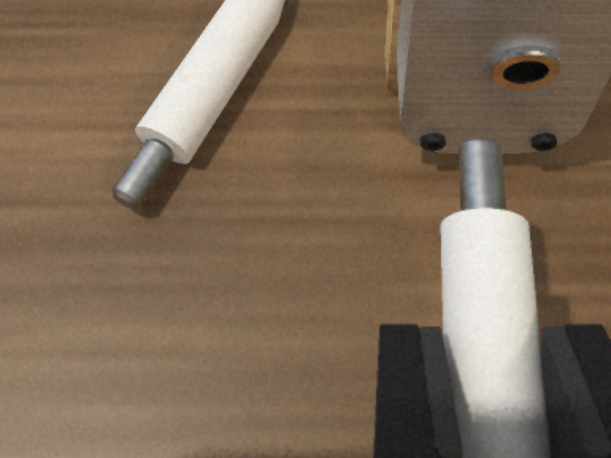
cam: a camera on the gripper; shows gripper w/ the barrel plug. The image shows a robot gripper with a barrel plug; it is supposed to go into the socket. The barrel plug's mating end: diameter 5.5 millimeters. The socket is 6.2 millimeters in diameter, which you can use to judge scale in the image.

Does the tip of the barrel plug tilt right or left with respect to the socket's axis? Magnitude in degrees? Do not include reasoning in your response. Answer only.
2.4° right
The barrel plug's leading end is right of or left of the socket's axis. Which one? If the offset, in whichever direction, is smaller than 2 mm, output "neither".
Left
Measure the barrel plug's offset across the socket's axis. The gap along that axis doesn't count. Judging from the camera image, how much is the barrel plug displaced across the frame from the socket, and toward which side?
7.2 mm toward the left
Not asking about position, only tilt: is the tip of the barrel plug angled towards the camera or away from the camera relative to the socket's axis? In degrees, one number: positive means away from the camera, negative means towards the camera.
2.4
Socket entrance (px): x=525, y=72
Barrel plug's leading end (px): x=479, y=144
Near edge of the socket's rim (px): x=524, y=60
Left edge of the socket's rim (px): x=502, y=74
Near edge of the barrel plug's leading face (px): x=478, y=137
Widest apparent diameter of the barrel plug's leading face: 30 px
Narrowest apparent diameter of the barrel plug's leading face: 14 px
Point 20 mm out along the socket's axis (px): x=547, y=214
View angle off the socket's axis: 59.9°
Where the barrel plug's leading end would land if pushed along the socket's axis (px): x=472, y=74
